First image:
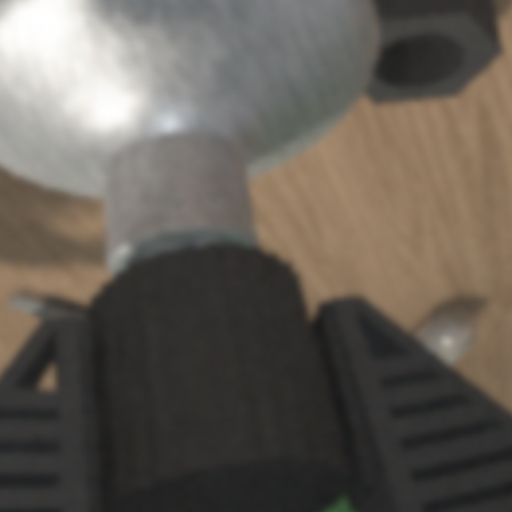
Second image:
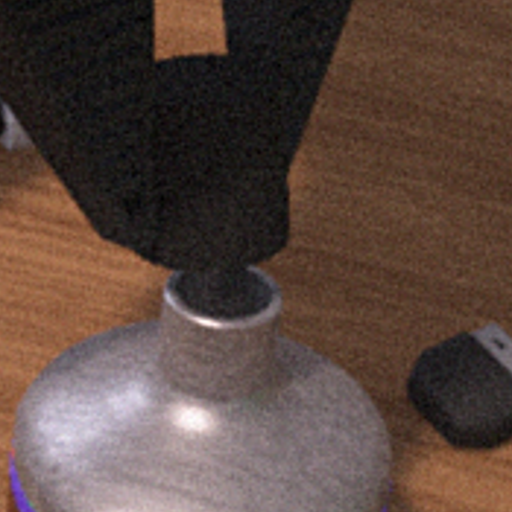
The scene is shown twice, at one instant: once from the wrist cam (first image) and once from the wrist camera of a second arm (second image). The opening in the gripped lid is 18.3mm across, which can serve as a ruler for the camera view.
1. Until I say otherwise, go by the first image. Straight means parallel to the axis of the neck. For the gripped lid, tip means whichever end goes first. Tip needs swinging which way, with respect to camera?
Toward the camera.
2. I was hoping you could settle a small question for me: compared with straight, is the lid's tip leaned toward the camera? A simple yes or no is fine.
No
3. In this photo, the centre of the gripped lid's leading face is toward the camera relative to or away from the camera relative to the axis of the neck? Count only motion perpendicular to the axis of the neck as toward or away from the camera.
toward
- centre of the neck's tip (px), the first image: (184, 264)
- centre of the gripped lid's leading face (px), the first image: (194, 307)
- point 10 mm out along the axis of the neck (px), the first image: (192, 342)
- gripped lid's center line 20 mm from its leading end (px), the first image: (220, 467)
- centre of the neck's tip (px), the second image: (224, 290)
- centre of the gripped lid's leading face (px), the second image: (210, 238)
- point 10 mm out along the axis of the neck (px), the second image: (231, 233)
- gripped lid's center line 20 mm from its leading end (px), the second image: (204, 110)
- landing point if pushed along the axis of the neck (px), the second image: (205, 279)
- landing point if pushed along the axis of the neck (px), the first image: (188, 250)
